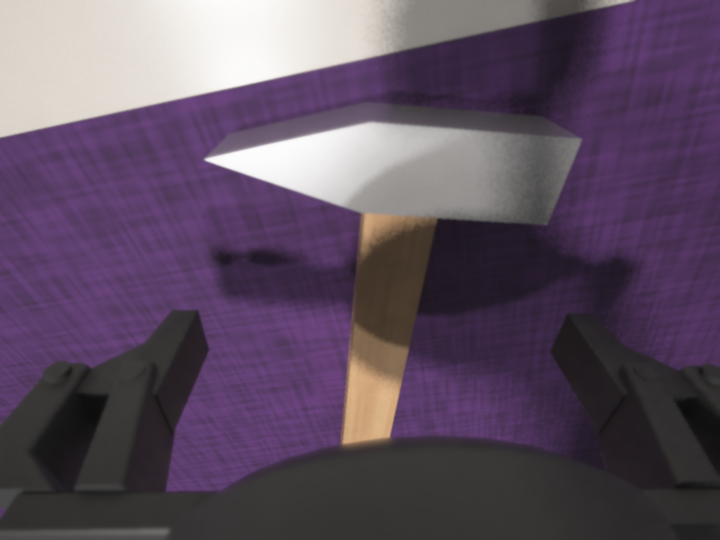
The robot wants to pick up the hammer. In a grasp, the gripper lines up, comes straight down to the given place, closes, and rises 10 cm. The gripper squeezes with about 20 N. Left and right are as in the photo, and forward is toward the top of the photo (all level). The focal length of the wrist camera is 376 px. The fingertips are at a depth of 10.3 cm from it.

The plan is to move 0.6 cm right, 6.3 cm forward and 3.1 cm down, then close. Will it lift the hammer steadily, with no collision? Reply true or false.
false
